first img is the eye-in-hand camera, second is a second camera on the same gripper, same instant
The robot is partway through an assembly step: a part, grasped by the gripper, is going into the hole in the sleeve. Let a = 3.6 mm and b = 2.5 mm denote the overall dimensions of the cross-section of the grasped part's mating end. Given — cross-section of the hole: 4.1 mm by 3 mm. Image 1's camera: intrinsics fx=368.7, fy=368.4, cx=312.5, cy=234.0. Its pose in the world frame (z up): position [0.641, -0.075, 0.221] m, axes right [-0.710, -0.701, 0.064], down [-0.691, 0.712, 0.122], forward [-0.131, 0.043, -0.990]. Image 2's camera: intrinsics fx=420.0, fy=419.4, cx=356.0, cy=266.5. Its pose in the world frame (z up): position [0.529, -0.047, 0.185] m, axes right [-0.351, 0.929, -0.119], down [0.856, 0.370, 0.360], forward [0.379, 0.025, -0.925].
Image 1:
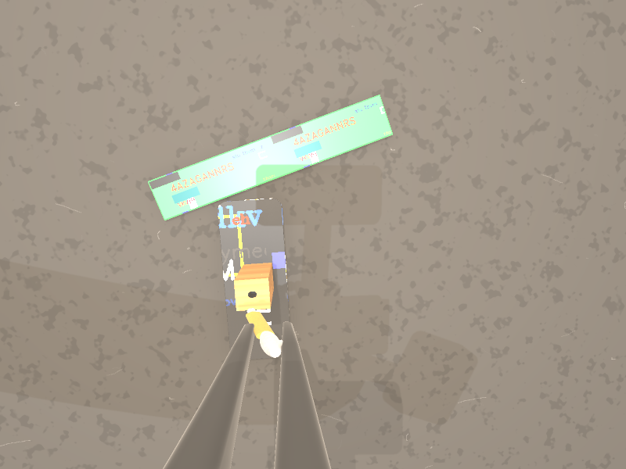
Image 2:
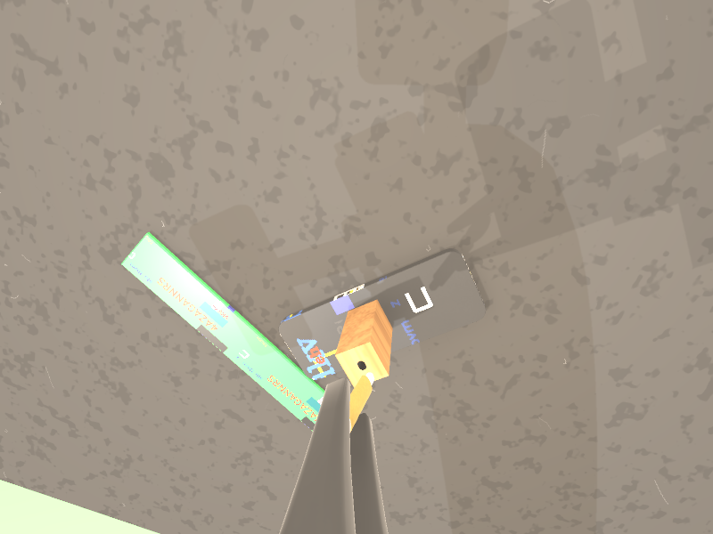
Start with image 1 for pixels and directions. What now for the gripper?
Tilt the part's tail end 13 degrees left and 7 degrees away from the camera, pivoting on its leading end. Move the part 1.6 mm left and 4.4 mm towards the camera. Then guide it straight in.

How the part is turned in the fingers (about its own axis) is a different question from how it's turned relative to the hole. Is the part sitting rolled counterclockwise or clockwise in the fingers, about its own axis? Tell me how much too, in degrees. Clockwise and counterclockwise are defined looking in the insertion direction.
Can't tell exactly from this view: somewhere between 10 degrees clockwise and 19 degrees counterclockwise. A closer look or another angle would help.
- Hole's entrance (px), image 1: (252, 294)
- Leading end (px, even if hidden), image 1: (250, 310)
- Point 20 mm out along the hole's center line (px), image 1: (247, 308)
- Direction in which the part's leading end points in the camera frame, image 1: [-0.32, -0.08, 0.94]
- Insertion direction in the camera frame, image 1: [-0.06, -0.12, 0.99]
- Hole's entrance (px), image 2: (361, 365)
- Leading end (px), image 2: (371, 376)
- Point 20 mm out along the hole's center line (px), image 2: (355, 400)
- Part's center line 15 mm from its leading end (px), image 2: (360, 394)
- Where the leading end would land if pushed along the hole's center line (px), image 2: (373, 361)
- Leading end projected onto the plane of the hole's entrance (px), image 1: (252, 304)

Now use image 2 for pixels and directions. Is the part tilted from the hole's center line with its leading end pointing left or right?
Right

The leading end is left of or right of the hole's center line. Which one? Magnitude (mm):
3.9 mm right

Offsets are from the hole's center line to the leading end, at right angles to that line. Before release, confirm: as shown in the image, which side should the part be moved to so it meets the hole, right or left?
Left
